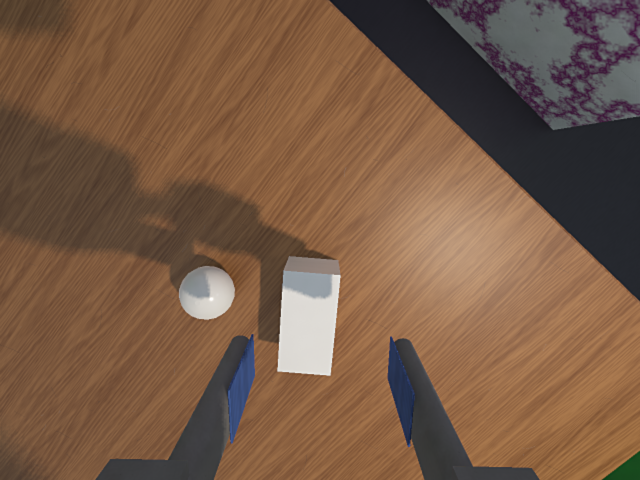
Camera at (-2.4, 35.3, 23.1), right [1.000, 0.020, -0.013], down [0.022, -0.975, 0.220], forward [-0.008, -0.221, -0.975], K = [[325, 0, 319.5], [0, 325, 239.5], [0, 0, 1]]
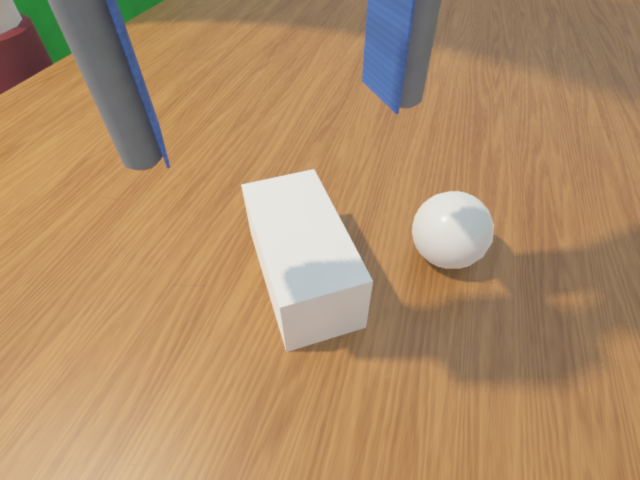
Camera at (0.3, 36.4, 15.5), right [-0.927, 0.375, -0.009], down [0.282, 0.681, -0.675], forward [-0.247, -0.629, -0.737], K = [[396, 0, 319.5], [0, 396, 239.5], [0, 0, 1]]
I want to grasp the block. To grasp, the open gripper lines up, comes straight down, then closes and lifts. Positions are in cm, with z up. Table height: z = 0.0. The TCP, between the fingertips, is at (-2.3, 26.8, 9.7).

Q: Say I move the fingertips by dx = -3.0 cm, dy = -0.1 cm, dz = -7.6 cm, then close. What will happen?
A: A finger hits the block on the way in.

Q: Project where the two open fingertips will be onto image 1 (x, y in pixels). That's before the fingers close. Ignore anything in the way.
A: (234, 292) and (324, 294)
